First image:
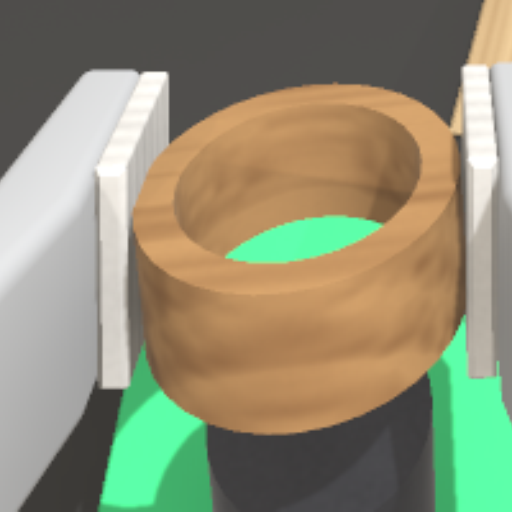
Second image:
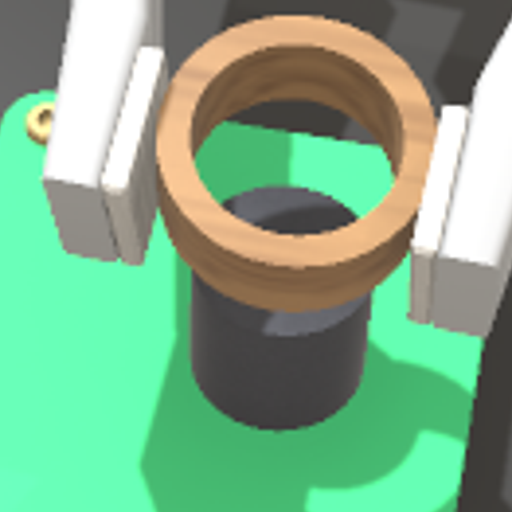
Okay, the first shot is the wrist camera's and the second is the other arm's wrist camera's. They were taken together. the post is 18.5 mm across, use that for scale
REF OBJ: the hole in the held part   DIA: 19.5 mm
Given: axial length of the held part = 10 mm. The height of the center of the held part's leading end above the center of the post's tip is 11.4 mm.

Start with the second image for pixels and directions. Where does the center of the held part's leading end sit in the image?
(291, 189)
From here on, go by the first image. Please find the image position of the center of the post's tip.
(320, 408)
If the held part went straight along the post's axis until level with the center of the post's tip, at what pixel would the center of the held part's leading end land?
(317, 406)
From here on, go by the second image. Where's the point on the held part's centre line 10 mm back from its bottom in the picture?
(297, 140)
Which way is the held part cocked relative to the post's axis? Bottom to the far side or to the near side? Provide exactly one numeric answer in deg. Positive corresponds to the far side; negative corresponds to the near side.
11.7
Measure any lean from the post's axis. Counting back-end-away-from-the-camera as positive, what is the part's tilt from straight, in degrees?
-11.7 degrees
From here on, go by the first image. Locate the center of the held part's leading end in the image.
(309, 298)
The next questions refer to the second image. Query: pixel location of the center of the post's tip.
(284, 258)
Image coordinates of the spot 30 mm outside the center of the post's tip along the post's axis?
(298, 56)
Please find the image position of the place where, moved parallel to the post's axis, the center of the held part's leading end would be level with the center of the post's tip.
(286, 260)
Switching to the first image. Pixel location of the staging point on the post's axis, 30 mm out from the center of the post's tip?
(300, 107)
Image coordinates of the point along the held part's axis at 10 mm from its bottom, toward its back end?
(299, 179)
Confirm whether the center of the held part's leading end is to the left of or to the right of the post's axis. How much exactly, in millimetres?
left, 0.3 mm
